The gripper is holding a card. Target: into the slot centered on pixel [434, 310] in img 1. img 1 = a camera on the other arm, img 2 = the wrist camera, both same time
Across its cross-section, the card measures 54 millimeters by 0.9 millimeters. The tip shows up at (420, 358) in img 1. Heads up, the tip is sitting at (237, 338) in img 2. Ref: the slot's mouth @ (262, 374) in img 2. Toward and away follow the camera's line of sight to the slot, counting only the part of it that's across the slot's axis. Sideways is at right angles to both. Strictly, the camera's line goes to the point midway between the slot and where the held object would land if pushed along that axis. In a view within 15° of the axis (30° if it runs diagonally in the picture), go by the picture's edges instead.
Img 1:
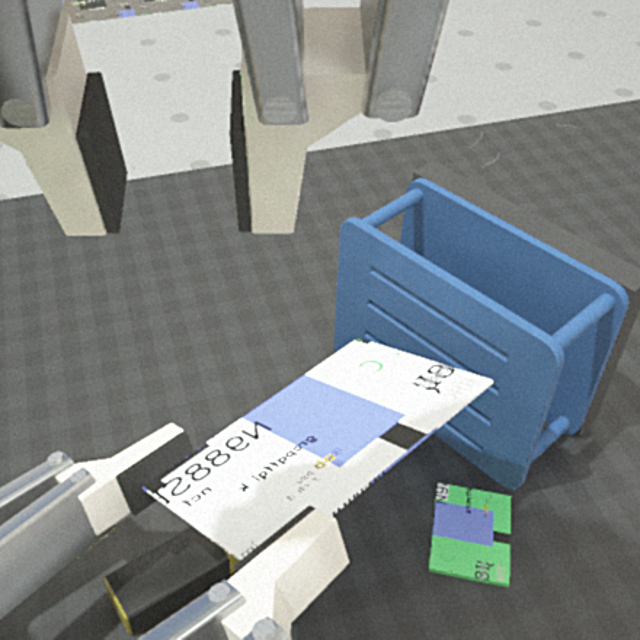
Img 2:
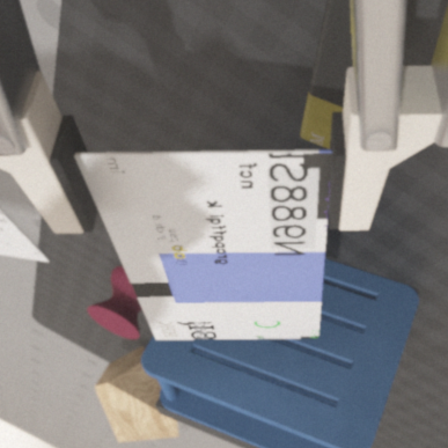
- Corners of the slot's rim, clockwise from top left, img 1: (372, 267), (505, 354), (504, 359), (371, 272)
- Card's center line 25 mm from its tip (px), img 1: (363, 400)
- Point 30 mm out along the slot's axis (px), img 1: (369, 357)
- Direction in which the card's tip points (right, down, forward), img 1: [0.74, -0.45, 0.50]
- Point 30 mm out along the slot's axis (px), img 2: (257, 335)
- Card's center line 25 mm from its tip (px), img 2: (230, 300)
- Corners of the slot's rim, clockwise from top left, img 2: (194, 346), (336, 399), (334, 405), (192, 350)
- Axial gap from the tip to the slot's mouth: 17.3 mm
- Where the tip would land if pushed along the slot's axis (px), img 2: (241, 359)
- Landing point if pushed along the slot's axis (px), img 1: (456, 331)

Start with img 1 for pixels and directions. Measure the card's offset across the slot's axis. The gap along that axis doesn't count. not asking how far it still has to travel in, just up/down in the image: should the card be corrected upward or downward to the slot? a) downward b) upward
b

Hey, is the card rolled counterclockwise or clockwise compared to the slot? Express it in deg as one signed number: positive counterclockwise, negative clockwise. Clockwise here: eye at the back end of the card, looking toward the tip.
22

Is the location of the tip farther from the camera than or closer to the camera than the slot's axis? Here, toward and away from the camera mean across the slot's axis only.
Closer

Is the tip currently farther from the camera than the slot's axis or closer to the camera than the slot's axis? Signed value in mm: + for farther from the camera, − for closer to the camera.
-2.6

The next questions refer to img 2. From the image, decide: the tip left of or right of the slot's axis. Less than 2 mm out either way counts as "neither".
Left

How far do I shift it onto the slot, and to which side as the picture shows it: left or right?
6.6 mm to the right
